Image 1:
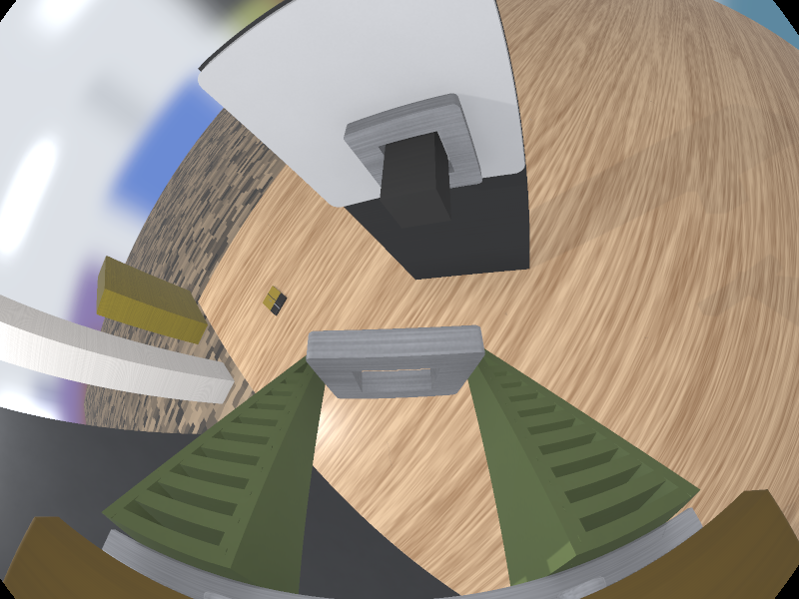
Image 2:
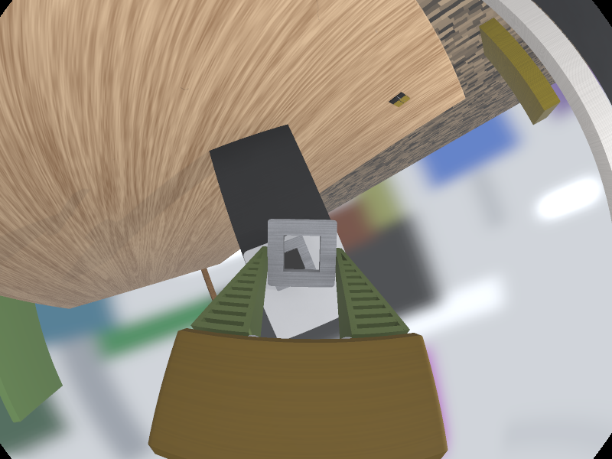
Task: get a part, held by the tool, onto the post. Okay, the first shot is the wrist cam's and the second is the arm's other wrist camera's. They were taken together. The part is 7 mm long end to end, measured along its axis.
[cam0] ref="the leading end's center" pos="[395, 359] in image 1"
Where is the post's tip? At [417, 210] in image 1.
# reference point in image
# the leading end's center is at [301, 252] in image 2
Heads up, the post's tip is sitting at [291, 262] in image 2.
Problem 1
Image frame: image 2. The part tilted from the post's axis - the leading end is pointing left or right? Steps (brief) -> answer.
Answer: Leading end at [301, 252]
10 mm back along its center line: [301, 254]
If it were straight, that would be at [303, 250]
The difference has a component of 1.6 px left
At about 1.71 px/mm, that's 1.6 / 1.71 = 0.9 mm
Its rear end leans asin(0.9 / 10) = 5° that way, so its leading end points right
Answer: right
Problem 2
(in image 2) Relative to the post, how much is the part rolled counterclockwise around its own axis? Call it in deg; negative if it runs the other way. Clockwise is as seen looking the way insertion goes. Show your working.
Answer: Across its leading end, its midline runs from [269, 251] to [334, 252]
Matched to the post, that would run from [271, 263] to [332, 240]
So it's rolled about 23° clockwise
Answer: -23
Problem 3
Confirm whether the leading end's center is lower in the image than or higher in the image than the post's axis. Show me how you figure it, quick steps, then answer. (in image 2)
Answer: Leading end at [301, 252], post at [291, 262]
Gap along the axis ≈ 47.3 mm
Pushed straight on, it lands at [296, 256]
Its miss has a component of 6.2 px toward the top of the picture
Scale that way ≈ 1.2 px/mm
Offset = 6.2 / 1.2 = 5.2 mm
Answer: higher
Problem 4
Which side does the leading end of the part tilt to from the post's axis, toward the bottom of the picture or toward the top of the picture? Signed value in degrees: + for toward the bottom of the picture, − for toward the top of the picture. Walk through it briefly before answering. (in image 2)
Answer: Leading end at [301, 252]
10 mm back along its center line: [301, 254]
If it were straight, that would be at [303, 250]
The difference has a component of 4.0 px toward the bottom of the picture
At about 1.71 px/mm, that's 4.0 / 1.71 = 2.3 mm
Its rear end leans asin(2.3 / 10) = 13° that way, so its leading end points toward the top of the picture
Answer: -13
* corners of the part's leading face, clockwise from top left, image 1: [306, 330], [482, 324], [454, 375], [338, 380]
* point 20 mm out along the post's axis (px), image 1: [415, 265]
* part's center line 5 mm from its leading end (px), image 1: [396, 375]
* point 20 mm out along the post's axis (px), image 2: [292, 261]
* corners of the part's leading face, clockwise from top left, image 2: [269, 218], [335, 219], [333, 283], [269, 282]
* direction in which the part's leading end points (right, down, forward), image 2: [0.00, -0.07, 1.00]
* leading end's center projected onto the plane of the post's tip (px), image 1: [403, 218]
